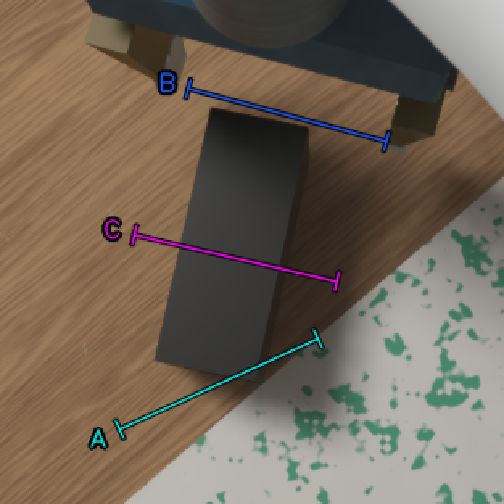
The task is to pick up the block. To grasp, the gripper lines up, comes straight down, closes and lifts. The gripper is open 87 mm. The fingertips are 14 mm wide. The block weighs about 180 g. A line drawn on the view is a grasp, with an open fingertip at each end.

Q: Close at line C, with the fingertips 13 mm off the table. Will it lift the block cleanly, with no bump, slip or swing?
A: Yes
